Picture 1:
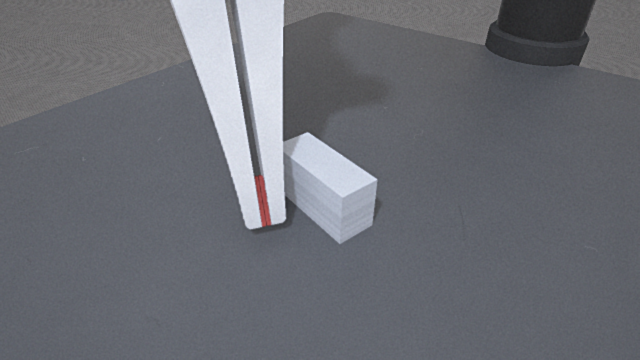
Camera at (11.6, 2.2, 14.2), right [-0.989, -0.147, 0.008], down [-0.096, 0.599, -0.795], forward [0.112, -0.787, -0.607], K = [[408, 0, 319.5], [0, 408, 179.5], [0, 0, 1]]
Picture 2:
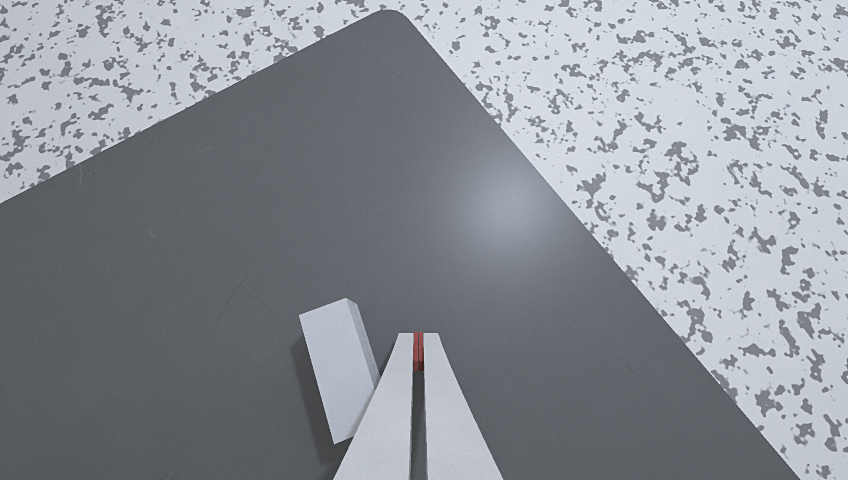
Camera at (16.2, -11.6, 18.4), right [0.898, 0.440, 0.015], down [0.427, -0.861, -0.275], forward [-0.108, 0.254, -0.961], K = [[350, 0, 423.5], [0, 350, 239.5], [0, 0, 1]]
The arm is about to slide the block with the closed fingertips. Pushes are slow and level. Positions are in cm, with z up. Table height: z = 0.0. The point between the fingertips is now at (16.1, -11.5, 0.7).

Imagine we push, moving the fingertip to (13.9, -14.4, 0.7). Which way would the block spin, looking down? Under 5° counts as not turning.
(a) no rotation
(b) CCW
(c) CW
c

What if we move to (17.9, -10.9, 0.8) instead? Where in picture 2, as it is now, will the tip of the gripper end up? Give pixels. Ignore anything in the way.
(456, 342)

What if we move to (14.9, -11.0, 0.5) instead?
(401, 316)

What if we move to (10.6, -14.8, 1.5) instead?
(278, 349)

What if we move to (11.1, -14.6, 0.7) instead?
(296, 350)
